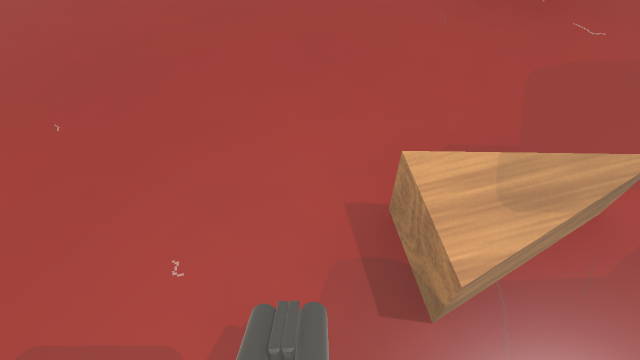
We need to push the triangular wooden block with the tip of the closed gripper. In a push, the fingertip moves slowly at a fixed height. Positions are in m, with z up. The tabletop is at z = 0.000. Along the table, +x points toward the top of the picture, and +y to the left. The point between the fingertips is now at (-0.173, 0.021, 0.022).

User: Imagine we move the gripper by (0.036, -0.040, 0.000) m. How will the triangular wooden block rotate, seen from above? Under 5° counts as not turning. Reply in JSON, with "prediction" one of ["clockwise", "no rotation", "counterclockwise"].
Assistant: {"prediction": "clockwise"}

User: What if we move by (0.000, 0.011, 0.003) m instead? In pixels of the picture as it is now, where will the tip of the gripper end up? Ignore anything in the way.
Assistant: (244, 333)

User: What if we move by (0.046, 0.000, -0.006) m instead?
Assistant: (298, 185)

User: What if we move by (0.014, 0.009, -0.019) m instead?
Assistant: (269, 300)
